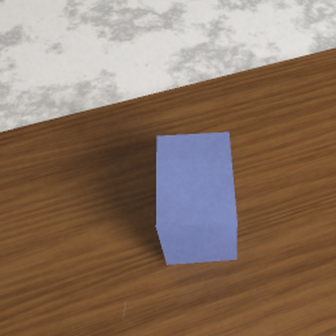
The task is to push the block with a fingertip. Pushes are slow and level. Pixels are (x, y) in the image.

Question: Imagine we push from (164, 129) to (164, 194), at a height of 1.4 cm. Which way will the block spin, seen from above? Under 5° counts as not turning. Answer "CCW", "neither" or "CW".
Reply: CCW
